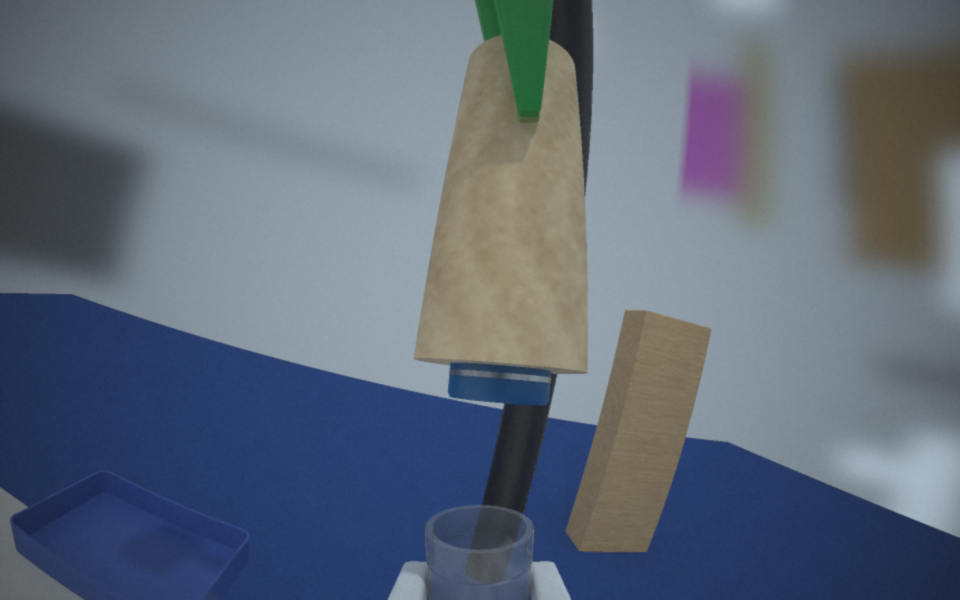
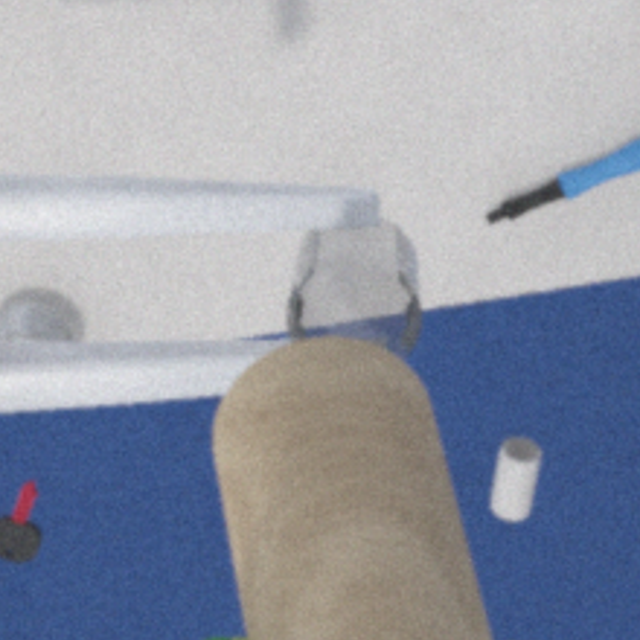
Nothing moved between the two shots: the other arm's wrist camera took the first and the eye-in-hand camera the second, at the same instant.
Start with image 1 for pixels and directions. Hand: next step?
Swing the gripped component's back end 5 degrees left and 9 degrees to the near side, pivoting on its leading end. Move the gripped component 3.6 mm left and 5.0 mm to the far side. Then slide it straight in.
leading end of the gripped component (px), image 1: [497, 401]
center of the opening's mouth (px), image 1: [479, 526]
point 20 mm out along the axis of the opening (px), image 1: [479, 442]
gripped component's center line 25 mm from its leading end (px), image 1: [507, 275]
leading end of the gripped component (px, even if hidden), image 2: [319, 412]
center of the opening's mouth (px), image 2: [353, 317]
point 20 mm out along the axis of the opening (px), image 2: [351, 365]
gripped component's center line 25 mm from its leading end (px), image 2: [339, 504]
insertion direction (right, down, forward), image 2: [0.06, -0.31, 0.95]
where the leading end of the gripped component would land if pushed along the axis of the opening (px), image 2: [326, 337]
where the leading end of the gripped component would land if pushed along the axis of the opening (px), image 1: [496, 537]
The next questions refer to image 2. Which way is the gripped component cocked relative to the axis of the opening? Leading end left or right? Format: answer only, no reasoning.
left
